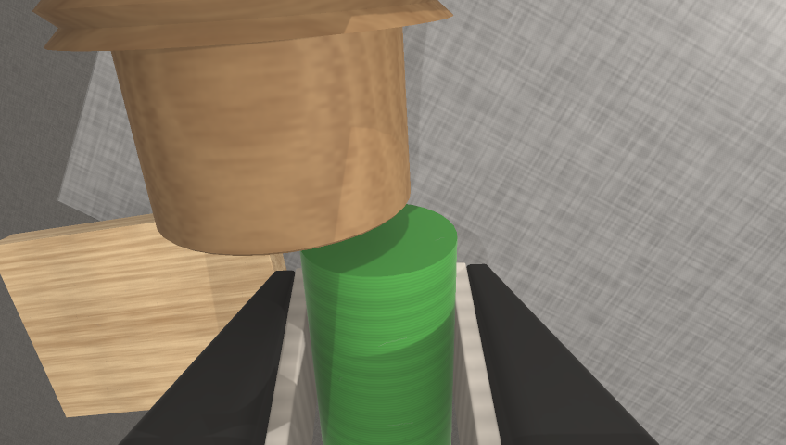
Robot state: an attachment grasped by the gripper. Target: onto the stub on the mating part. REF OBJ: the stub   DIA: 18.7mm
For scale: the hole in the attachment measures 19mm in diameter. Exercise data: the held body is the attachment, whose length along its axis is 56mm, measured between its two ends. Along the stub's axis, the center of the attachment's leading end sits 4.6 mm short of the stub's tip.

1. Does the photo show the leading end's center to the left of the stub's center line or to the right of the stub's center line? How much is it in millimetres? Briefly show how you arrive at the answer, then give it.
Leading end at (287,200), stub at (378,234)
Gap along the axis ≈ 4.6 mm
Pushed straight on, it lands at (292,235)
Its miss has a component of 85.9 px to the left
Scale that way ≈ 8.43 px/mm
Offset = 85.9 / 8.43 = 10.2 mm
=> 10.2 mm left
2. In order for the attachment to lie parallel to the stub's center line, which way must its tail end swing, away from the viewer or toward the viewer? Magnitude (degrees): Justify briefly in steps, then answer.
Leading end at (287,200)
20 mm back along its center line: (260,15)
If it were straight, that would be at (264,16)
The difference has a component of 1.3 px away from the viewer
At about 1.25 px/mm, that's 1.3 / 1.25 = 1.0 mm
Its tail end leans asin(1.0 / 20) = 3° that way, so its leading end points toward the viewer
=> 3° toward
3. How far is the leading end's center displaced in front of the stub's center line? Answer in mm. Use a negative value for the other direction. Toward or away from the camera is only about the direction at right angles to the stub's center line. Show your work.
Leading end at (287,200), stub at (378,234)
Gap along the axis ≈ 4.6 mm
Pushed straight on, it lands at (292,235)
Its miss has a component of 6.8 px away from the viewer
Scale that way ≈ 3.86 px/mm
Offset = 6.8 / 3.86 = 1.8 mm
=> -1.8
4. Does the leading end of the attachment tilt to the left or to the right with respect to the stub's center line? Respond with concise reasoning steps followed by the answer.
Leading end at (287,200)
20 mm back along its center line: (260,15)
If it were straight, that would be at (264,16)
The difference has a component of 5.4 px to the left
At about 10.14 px/mm, that's 5.4 / 10.14 = 0.5 mm
Its tail end leans asin(0.5 / 20) = 1° that way, so its leading end points to the right
=> right
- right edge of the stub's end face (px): (454,228)
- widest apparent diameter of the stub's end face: 158 px
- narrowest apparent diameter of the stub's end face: 74 px
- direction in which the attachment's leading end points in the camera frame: [0.06, 0.91, 0.40]
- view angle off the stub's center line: 62°
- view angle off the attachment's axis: 70°
